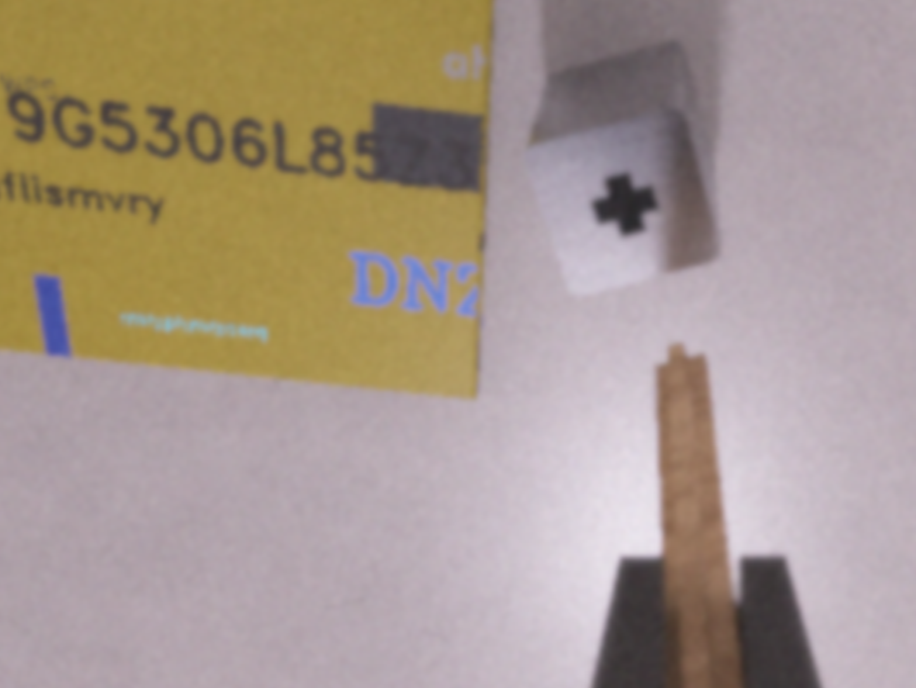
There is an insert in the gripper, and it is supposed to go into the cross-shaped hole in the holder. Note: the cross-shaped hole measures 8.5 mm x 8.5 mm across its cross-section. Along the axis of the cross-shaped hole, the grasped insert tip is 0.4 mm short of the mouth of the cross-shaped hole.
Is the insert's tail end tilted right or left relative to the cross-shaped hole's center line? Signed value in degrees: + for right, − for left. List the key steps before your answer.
Tip at (681, 366)
50 mm back along its center line: (695, 560)
If it were straight, that would be at (682, 579)
The difference has a component of 12.0 px right
At about 8.98 px/mm, that's 12.0 / 8.98 = 1.3 mm
Its tail end leans asin(1.3 / 50) = 1° that way, so its tip points left
So: 1

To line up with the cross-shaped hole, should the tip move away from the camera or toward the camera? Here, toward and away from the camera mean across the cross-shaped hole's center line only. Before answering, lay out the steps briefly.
Tip at (681, 366), cross-shaped hole at (624, 205)
Gap along the axis ≈ 0.4 mm
Pushed straight in, it lands at (681, 365)
Its miss has a component of 157.1 px away from the camera
Scale that way ≈ 6.64 px/mm
Offset = 157.1 / 6.64 = 23.7 mm
So: toward

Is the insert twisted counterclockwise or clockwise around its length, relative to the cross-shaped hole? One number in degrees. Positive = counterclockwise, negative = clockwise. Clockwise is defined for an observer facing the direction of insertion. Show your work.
Across its tip, its midline runs from (656, 373) to (706, 360)
Matched to the cross-shaped hole, that would run from (656, 373) to (706, 360)
So it's rolled about 0°
So: 0

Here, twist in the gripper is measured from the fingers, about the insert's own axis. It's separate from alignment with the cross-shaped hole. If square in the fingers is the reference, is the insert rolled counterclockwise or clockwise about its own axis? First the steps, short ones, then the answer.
Across its tip, its midline runs from (656, 373) to (706, 360)
Square in the fingers, that would run from (655, 366) to (707, 366)
So it's rolled about 15° counterclockwise
So: counterclockwise

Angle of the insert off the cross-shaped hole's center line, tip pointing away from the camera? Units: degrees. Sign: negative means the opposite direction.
3
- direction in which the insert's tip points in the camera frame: [-0.03, -0.52, 0.85]
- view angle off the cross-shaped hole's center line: 22°
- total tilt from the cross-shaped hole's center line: 3°
